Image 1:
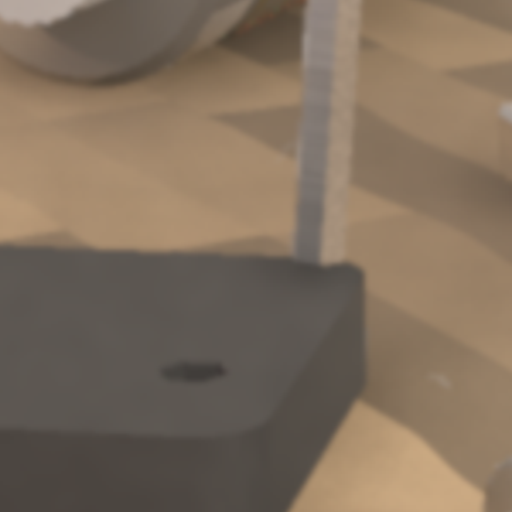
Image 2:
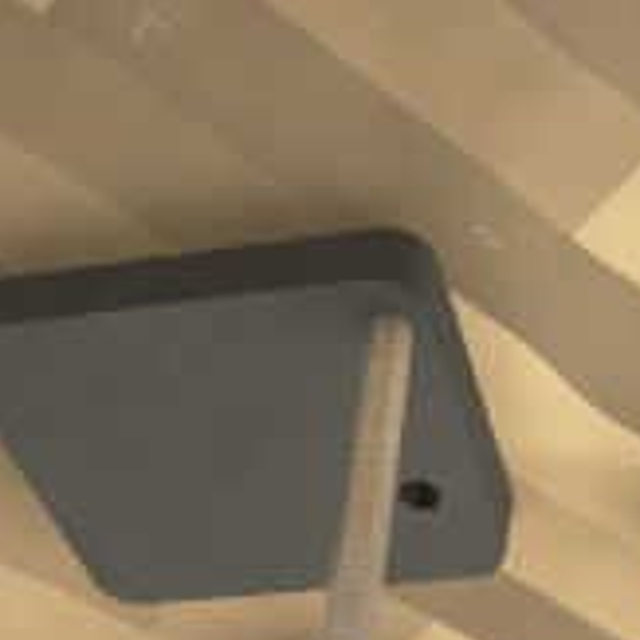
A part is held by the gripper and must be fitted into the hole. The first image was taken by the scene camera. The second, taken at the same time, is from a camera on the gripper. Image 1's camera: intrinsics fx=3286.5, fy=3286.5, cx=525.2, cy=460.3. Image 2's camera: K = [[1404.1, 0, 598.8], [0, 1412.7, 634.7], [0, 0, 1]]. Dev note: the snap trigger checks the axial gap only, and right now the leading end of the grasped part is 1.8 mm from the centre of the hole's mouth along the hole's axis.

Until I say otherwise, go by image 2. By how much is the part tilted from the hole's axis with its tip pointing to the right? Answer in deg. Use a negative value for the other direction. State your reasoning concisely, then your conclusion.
Tip at [390, 330]
50 mm back along its center line: [349, 628]
If it were straight, that would be at [307, 634]
The difference has a component of 39.5 px to the right
At about 10.06 px/mm, that's 39.5 / 10.06 = 3.9 mm
Its back end leans asin(3.9 / 50) = 4° that way, so its tip points to the left
Answer: -4
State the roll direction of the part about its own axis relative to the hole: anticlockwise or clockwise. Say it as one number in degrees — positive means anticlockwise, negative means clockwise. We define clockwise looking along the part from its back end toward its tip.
-11
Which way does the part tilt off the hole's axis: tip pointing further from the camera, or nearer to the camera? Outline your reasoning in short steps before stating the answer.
Tip at [390, 330]
50 mm back along its center line: [349, 628]
If it were straight, that would be at [307, 634]
The difference has a component of 14.1 px nearer to the camera
At about 6.28 px/mm, that's 14.1 / 6.28 = 2.2 mm
Its back end leans asin(2.2 / 50) = 3° that way, so its tip points further from the camera
Answer: Further
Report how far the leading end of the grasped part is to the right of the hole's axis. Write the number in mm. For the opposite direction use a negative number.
-8.8
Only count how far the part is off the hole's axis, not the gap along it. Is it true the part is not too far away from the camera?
Yes
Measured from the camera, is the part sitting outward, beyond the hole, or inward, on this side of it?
Inward
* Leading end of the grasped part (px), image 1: [317, 259]
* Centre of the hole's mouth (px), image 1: [193, 370]
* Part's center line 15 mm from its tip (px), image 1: [326, 112]
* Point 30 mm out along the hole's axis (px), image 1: [179, 46]
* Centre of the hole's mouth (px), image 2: [419, 496]
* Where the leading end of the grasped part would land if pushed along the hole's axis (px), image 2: [392, 321]
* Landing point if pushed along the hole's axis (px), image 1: [317, 277]
